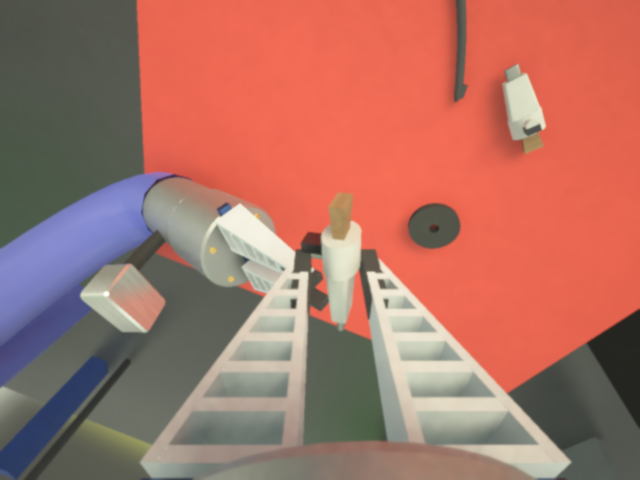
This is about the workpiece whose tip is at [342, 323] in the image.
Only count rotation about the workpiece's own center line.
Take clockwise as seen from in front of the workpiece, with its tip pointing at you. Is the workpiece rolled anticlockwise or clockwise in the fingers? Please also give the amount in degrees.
Anticlockwise, 18.1 degrees
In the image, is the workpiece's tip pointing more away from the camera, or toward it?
Away
